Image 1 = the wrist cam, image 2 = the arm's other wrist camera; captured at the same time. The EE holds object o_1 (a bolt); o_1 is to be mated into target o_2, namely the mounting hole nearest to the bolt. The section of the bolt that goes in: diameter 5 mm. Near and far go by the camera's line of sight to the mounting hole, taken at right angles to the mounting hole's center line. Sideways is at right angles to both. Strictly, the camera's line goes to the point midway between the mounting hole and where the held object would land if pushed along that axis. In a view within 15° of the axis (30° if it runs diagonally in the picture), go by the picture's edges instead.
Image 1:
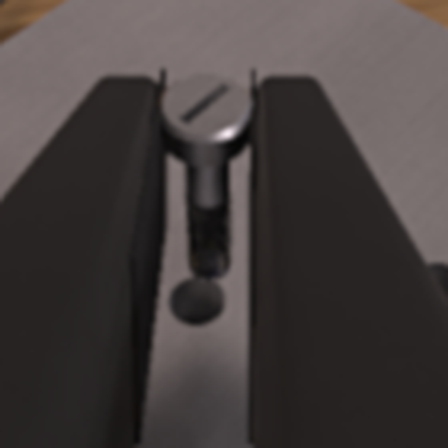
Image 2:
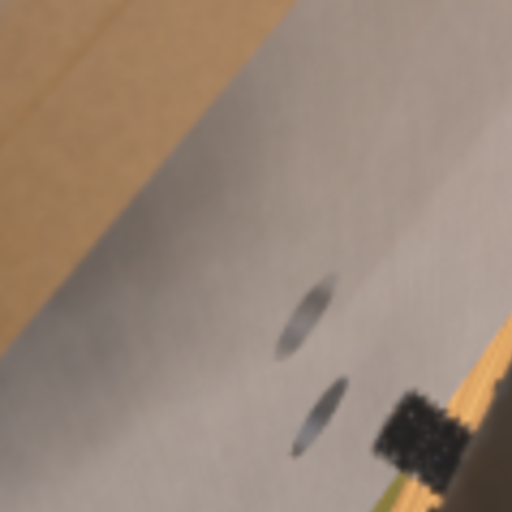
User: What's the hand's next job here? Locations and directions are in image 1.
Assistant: Move the bolt 1.5 mm to the left and 1.8 mm further from the camera. Then guide it straight in.
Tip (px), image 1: (209, 264)
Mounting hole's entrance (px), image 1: (197, 300)
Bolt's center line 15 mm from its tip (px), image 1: (207, 167)
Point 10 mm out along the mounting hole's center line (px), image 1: (195, 241)
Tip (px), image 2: (392, 419)
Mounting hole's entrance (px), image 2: (306, 317)
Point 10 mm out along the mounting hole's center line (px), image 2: (435, 403)
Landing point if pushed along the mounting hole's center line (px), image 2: (283, 346)
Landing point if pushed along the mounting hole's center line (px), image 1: (211, 313)

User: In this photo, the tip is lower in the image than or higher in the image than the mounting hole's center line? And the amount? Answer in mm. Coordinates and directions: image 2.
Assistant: 2.2 mm lower
